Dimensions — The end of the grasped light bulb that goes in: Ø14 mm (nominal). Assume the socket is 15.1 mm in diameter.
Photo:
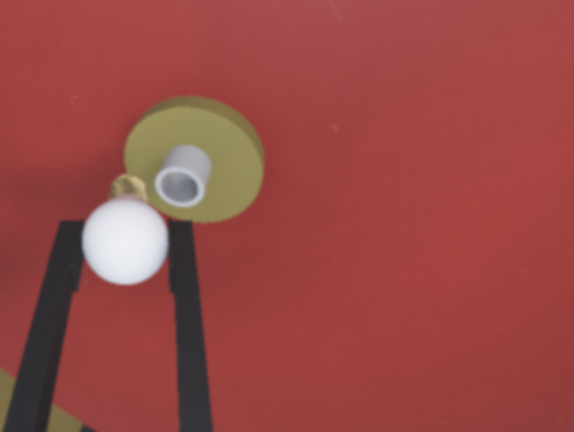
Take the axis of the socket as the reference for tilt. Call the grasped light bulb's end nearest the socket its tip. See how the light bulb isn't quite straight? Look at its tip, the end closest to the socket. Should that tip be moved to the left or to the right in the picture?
Right

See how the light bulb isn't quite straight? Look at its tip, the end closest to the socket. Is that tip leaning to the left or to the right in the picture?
Left

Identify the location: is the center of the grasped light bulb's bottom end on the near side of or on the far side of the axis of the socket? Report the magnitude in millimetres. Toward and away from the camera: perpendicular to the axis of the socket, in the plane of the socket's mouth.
Near side, 1.9 mm

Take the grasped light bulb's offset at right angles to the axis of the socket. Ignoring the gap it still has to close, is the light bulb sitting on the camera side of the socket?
Yes

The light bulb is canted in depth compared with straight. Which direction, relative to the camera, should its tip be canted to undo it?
Toward the camera

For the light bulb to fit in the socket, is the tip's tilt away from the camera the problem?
Yes

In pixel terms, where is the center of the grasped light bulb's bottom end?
(129, 189)

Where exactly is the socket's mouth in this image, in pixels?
(179, 187)

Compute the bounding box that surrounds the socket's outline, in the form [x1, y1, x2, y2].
[160, 171, 198, 202]

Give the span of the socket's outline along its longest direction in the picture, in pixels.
39 px

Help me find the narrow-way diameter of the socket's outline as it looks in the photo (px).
30 px

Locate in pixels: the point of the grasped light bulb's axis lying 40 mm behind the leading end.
(123, 261)

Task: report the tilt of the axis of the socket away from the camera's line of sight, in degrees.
41 degrees

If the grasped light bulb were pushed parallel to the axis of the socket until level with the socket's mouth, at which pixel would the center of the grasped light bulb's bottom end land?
(141, 166)

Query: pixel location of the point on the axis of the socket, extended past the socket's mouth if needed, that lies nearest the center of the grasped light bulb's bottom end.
(169, 212)
